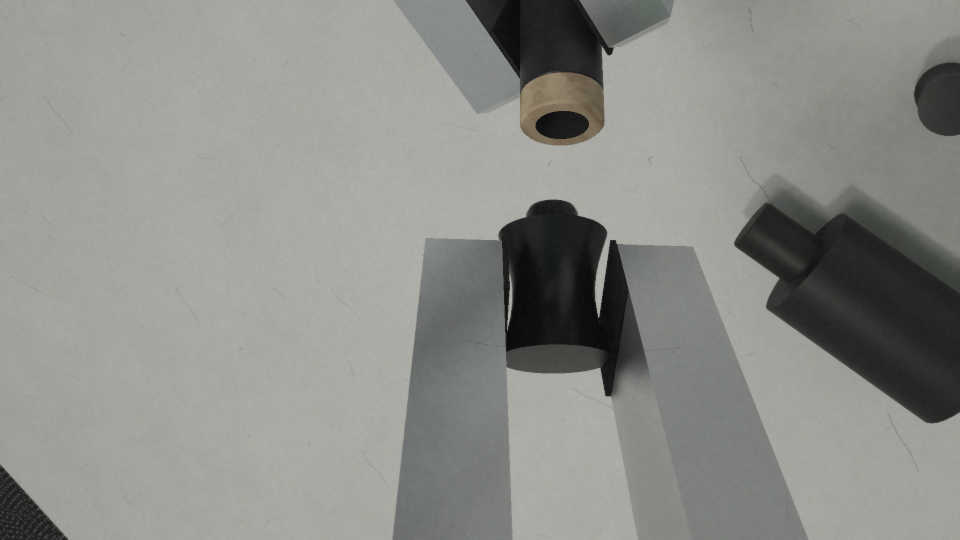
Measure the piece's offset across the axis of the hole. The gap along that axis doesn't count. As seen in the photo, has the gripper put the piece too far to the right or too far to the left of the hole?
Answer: It has put it too far to the left.
